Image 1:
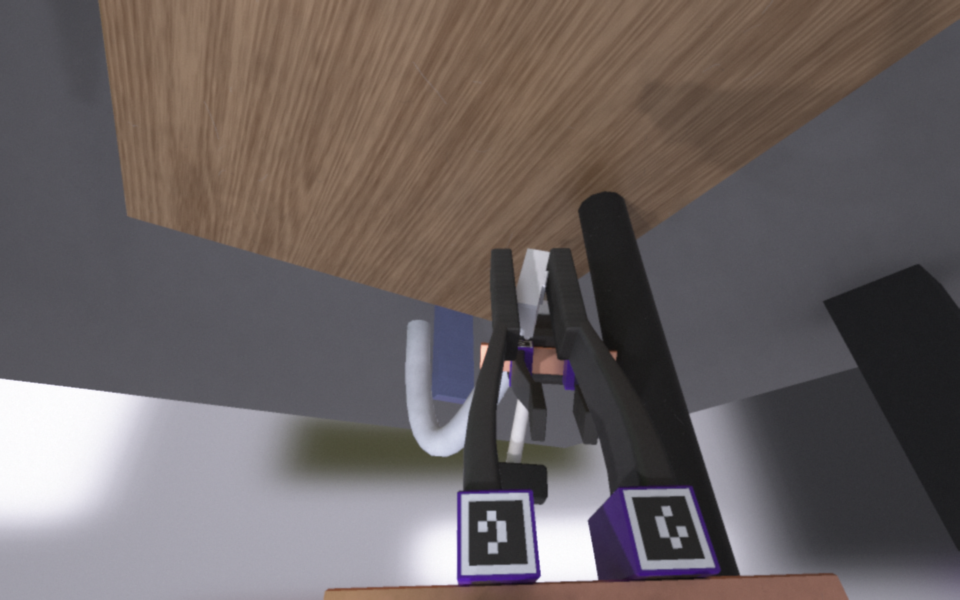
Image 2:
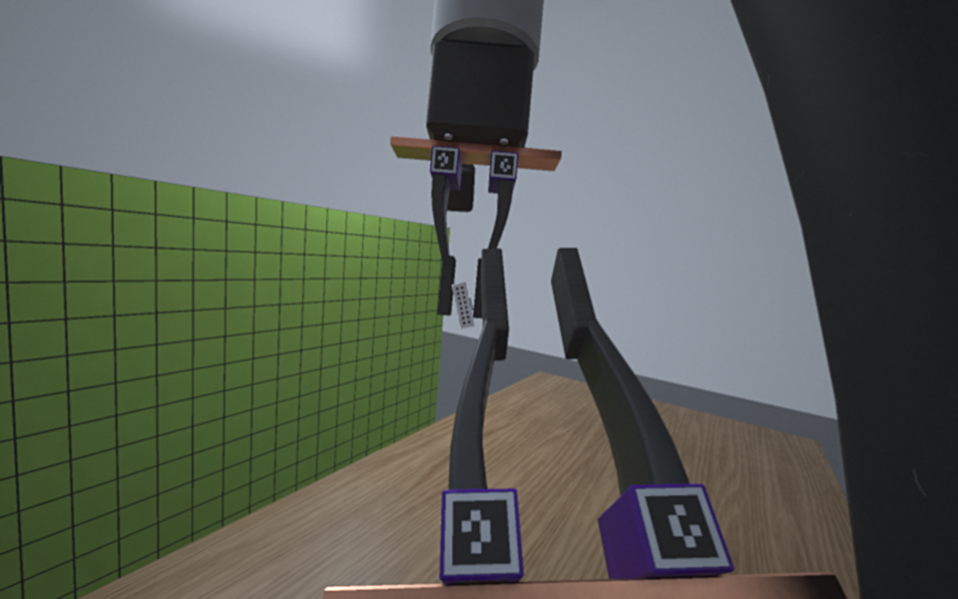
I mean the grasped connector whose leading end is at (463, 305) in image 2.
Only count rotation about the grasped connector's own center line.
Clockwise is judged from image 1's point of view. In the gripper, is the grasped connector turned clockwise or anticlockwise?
Clockwise
